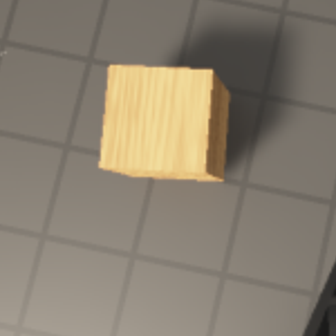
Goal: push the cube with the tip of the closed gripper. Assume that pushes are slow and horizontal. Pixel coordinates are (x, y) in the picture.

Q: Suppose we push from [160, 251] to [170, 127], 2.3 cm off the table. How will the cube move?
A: It slides along with almost no turn.
